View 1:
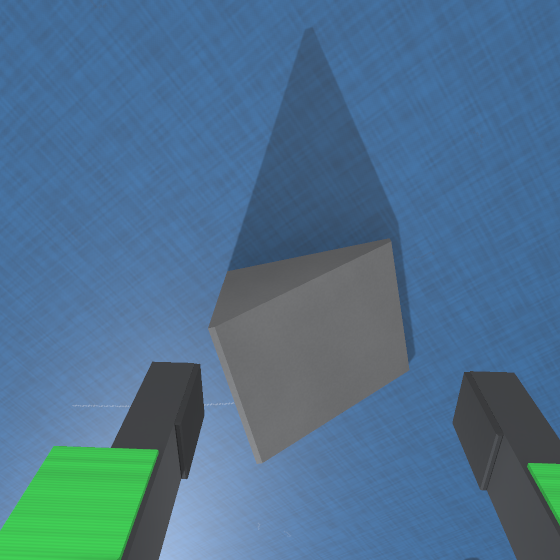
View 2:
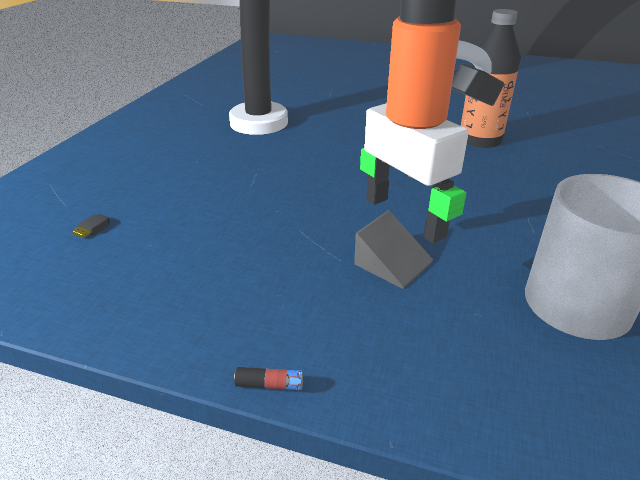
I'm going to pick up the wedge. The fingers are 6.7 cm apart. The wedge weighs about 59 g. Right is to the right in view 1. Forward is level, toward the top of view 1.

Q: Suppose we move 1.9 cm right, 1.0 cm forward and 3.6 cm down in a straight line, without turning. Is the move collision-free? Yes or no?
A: No
